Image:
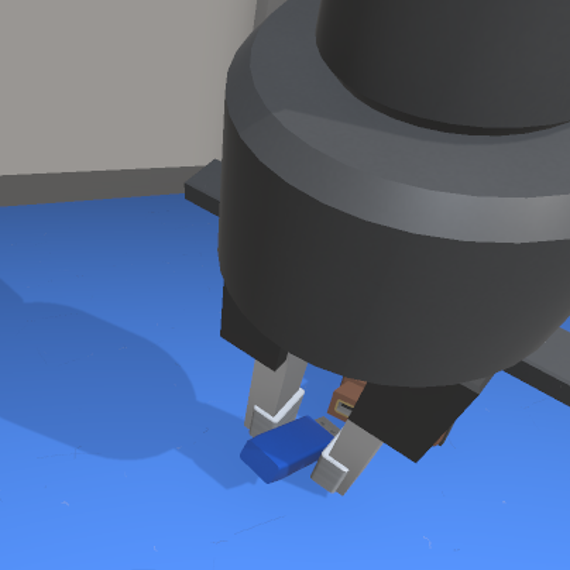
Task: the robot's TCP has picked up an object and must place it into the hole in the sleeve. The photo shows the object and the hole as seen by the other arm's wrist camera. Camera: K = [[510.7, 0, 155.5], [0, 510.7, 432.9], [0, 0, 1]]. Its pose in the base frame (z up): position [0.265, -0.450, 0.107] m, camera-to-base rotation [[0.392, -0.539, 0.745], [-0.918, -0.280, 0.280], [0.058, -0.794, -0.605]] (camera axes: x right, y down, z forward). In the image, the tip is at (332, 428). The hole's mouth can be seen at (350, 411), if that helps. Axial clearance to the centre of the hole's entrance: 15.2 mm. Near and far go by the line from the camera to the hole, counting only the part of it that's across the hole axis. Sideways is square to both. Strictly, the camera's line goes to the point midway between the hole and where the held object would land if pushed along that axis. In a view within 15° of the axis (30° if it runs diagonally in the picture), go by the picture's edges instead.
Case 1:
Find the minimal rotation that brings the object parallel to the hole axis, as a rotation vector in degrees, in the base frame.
[-3, -8, 3]
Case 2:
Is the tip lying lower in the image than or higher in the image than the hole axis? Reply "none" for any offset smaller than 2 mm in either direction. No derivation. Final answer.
none
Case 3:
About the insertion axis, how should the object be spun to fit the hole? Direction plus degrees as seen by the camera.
CCW 11.6°
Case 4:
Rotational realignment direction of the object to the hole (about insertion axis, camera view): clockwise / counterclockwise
counterclockwise
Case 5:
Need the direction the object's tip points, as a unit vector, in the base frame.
[0.89, -0.43, -0.15]
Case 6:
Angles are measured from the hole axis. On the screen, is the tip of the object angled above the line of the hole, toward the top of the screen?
No
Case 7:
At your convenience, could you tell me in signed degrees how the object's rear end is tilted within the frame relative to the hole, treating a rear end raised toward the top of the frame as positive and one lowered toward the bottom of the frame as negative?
+7.1°
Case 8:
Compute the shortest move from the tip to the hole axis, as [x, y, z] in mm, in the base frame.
[0.1, 0.2, 1.7]
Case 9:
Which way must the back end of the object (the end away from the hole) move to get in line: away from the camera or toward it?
Away from the camera
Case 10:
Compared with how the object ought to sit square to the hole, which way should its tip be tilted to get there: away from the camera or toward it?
Toward it
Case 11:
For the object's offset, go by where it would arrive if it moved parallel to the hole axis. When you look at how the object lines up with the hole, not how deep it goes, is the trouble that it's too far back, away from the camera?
Yes
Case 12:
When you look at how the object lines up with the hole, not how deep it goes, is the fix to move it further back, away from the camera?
No
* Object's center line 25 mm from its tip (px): (299, 443)
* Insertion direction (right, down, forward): [0.71, -0.39, 0.58]
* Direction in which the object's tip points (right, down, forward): [0.73, -0.24, 0.63]
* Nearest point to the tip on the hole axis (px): (332, 424)
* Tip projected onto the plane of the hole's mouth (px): (349, 415)
